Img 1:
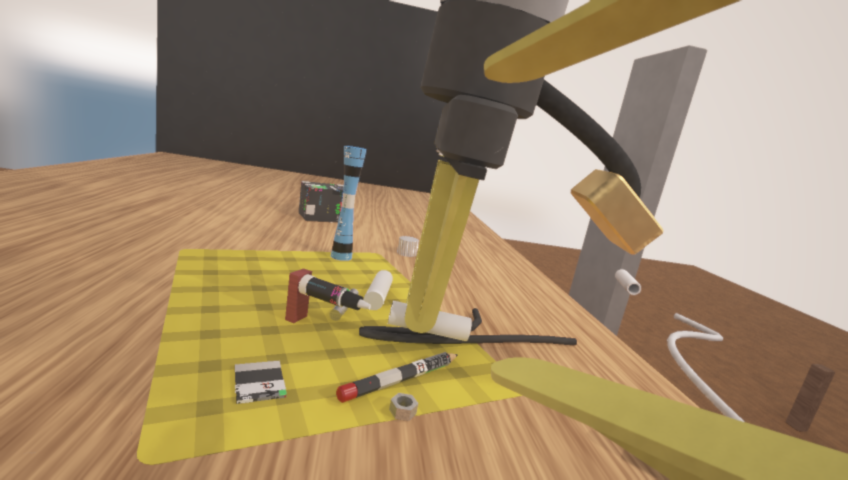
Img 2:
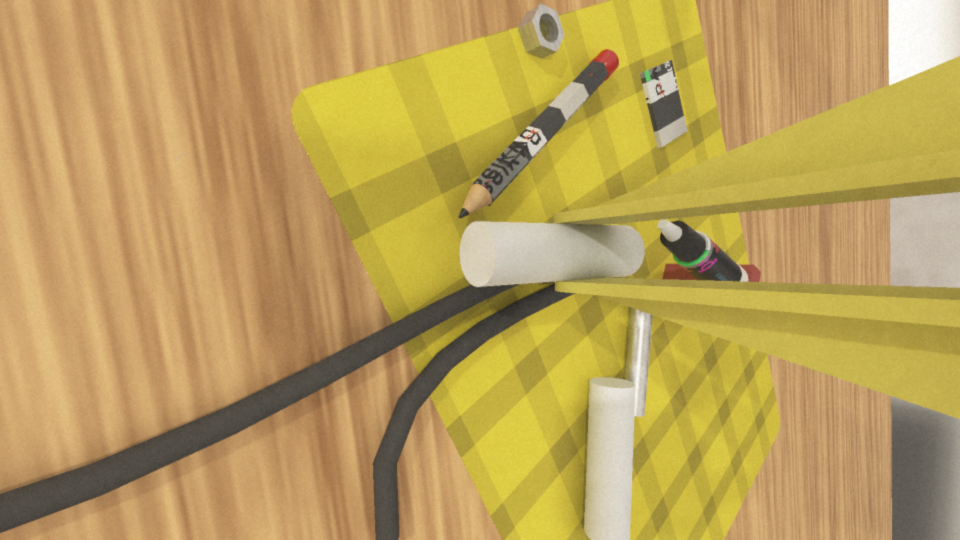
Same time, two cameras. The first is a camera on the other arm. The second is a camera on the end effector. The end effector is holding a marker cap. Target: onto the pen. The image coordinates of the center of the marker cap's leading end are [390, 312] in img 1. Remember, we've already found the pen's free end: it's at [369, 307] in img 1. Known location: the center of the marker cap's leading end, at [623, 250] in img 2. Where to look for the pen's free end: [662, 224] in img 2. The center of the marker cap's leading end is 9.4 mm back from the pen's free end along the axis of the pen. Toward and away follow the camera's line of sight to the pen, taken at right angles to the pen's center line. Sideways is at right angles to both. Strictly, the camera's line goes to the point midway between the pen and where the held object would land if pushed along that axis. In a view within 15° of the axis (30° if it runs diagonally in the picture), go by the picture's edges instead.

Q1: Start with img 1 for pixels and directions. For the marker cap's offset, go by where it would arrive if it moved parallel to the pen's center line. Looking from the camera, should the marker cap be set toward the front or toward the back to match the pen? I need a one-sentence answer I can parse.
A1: It should be set toward the front.
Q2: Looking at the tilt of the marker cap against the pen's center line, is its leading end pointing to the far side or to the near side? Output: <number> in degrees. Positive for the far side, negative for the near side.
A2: -23
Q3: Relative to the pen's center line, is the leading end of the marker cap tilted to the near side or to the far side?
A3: near side
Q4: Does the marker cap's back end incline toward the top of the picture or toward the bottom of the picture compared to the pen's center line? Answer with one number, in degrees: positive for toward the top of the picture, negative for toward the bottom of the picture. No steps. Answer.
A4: 7
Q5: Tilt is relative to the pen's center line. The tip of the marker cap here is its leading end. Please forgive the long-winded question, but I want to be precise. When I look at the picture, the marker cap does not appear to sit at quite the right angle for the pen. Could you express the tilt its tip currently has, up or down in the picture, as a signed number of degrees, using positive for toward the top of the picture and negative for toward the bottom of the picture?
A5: -7°
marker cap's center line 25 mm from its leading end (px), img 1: [425, 319]
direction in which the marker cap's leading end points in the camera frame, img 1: [-0.97, -0.23, -0.06]
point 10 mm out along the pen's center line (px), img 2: [646, 210]
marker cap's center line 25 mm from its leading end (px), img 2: [566, 252]
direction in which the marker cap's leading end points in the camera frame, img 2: [0.83, -0.04, 0.56]
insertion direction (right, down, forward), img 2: [0.73, 0.36, 0.58]
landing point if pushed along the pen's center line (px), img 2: [638, 262]
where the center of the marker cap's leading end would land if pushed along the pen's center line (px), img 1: [378, 307]
